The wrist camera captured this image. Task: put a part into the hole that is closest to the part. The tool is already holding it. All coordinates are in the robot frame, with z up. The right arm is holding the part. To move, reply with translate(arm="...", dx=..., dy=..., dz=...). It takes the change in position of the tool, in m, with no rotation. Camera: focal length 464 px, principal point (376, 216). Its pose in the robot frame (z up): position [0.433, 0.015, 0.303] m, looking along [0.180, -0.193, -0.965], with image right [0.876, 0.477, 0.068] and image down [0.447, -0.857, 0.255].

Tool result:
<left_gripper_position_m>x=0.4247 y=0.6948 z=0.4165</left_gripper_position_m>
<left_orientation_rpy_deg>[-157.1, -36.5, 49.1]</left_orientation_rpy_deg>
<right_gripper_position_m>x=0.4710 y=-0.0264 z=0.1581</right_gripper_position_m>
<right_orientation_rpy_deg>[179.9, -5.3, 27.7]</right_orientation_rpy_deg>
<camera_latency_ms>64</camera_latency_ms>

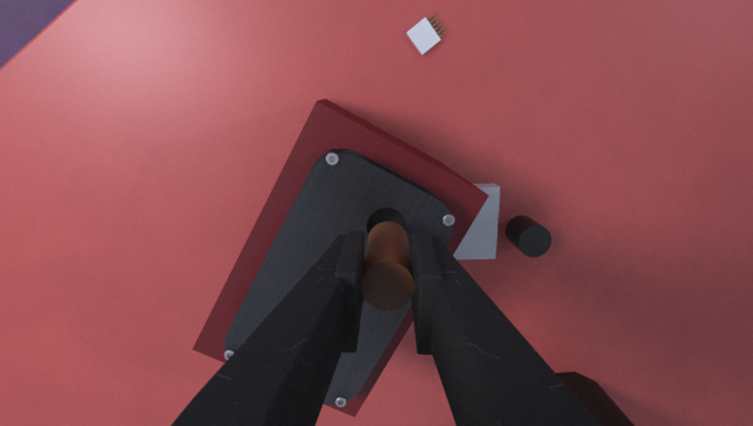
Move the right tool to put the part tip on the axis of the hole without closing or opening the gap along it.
translate(arm="right", dx=-0.0003, dy=0.0017, dz=0.0000)

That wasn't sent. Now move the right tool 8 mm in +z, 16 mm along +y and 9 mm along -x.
translate(arm="right", dx=-0.0090, dy=0.0160, dz=0.0080)
